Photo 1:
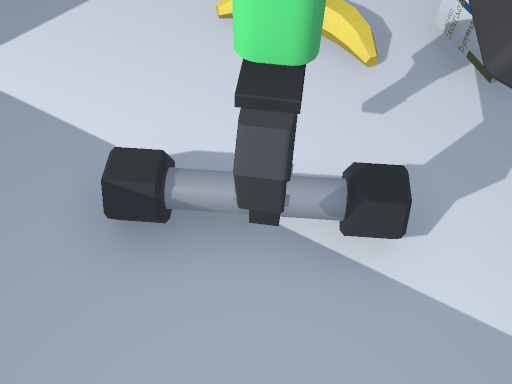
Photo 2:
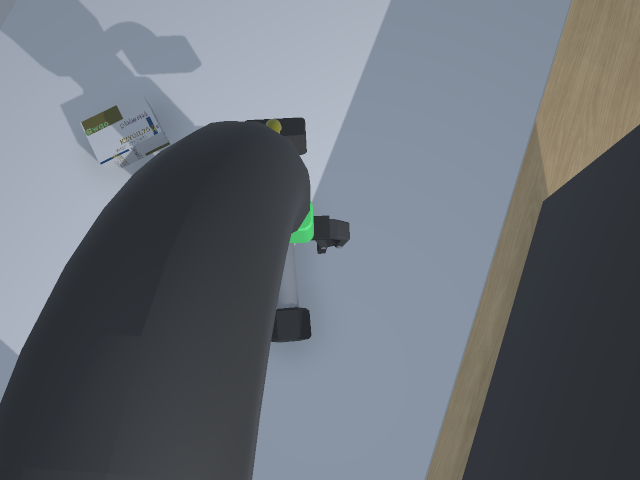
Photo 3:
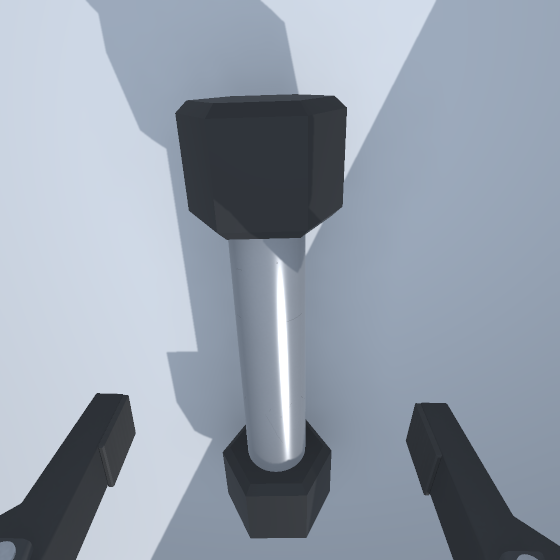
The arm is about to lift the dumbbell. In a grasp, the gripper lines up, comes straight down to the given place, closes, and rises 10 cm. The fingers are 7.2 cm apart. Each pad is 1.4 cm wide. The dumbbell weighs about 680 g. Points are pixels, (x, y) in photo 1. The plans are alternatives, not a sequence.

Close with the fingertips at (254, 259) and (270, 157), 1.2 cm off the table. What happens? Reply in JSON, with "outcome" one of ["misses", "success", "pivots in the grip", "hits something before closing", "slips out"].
{"outcome": "success"}

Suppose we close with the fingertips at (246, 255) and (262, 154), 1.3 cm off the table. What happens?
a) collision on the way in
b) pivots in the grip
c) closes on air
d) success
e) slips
d

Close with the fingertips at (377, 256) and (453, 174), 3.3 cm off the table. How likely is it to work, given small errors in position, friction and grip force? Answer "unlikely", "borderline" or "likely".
unlikely

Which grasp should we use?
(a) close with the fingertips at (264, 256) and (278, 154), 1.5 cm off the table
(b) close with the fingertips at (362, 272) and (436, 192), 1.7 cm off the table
(a)
